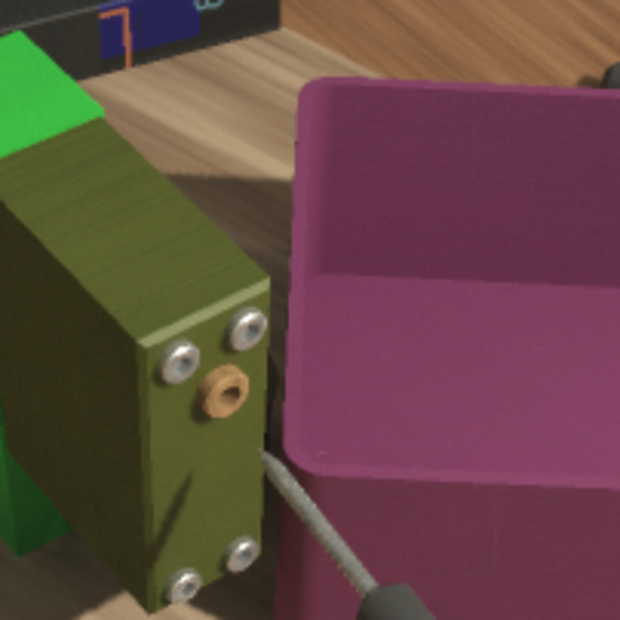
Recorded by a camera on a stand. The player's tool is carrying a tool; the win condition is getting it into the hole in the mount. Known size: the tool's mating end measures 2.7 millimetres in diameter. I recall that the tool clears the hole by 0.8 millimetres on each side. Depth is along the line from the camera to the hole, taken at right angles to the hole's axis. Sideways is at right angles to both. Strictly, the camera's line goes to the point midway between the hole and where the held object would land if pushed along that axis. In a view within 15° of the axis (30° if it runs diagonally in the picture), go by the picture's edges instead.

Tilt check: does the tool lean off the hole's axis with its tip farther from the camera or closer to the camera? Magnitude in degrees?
farther, 3°
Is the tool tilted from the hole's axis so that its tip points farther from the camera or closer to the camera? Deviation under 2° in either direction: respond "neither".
farther
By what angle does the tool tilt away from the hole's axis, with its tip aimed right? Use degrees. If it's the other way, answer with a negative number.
5
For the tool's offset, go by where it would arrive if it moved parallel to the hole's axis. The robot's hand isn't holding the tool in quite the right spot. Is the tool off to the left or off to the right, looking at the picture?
It's off to the left.
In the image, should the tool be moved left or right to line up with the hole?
Right
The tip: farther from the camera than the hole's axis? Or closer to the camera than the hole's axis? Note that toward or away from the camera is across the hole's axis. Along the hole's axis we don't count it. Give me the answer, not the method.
farther
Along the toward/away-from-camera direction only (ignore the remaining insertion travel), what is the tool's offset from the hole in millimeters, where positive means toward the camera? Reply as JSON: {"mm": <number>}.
{"mm": -3.5}
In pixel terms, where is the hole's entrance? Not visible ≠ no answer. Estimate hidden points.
(228, 398)
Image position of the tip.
(258, 449)
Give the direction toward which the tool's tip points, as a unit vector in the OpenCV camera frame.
[-0.52, -0.68, 0.52]
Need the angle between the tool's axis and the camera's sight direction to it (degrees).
55°
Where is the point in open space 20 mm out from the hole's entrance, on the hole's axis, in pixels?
(313, 484)
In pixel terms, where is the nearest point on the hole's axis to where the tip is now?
(259, 430)
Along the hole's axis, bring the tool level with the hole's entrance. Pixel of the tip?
(228, 417)
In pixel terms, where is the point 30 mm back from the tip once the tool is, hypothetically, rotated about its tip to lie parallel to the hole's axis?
(389, 584)
